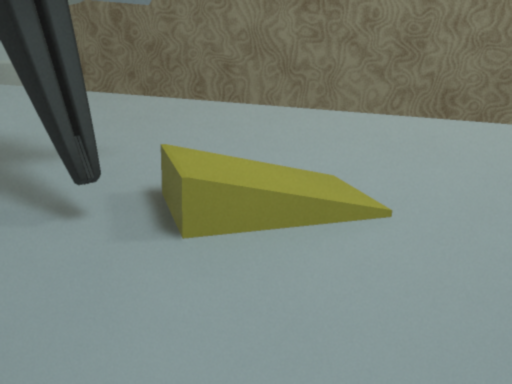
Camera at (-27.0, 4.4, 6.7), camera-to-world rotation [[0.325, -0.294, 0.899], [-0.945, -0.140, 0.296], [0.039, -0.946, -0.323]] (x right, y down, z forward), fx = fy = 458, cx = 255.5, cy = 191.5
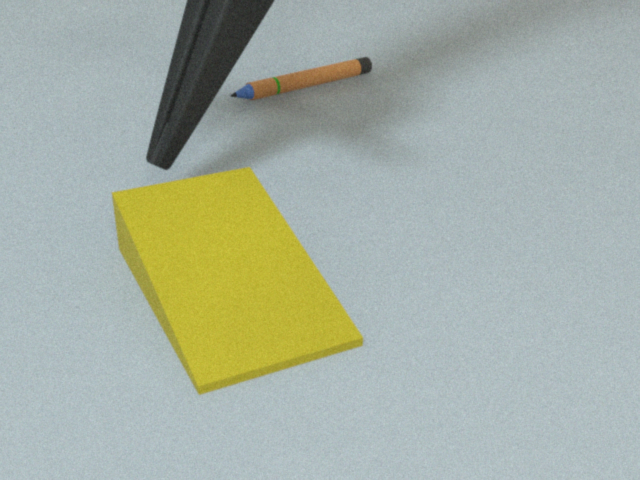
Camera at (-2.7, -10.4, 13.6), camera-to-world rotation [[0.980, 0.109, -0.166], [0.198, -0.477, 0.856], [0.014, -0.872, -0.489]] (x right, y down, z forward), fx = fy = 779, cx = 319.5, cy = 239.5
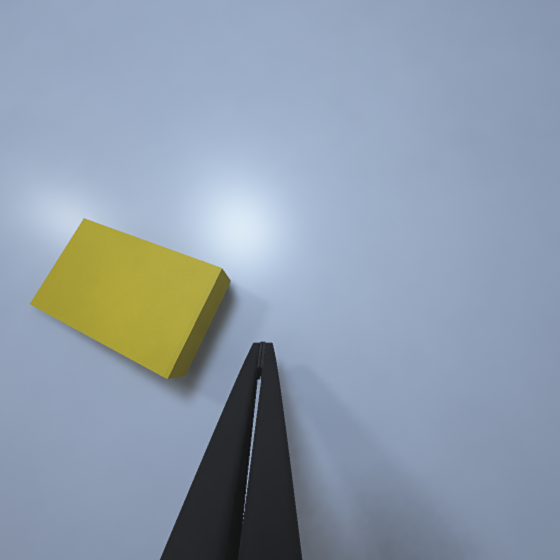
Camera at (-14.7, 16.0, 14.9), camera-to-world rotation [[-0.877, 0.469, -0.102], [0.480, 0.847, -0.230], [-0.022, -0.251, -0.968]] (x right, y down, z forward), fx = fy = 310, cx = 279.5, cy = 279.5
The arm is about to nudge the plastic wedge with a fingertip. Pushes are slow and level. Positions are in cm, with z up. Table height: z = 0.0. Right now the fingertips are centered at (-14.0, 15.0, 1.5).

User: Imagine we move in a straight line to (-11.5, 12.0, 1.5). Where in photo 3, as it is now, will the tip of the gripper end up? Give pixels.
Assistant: (179, 312)

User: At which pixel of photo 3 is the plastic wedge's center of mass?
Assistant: (145, 298)

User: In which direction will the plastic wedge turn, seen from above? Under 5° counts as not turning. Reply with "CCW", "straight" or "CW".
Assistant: straight

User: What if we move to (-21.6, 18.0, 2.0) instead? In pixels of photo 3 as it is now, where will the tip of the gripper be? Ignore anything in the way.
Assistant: (456, 320)

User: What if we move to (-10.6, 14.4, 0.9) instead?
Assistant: (187, 374)

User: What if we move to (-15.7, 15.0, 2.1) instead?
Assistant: (297, 326)

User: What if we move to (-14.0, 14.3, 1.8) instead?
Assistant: (254, 330)
